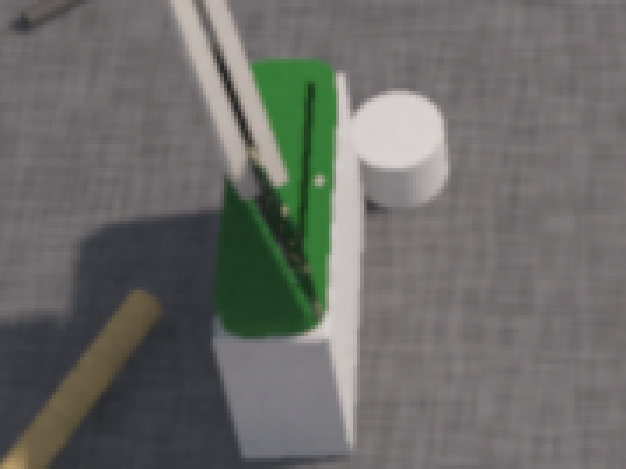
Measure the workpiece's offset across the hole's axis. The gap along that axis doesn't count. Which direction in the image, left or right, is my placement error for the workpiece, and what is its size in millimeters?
Left, 10.9 mm

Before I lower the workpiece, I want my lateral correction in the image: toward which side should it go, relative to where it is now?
The right.

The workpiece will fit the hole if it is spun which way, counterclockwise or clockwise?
clockwise

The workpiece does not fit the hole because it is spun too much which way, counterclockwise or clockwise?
counterclockwise

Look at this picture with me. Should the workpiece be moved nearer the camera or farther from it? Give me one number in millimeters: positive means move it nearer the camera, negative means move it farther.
-14.0 mm
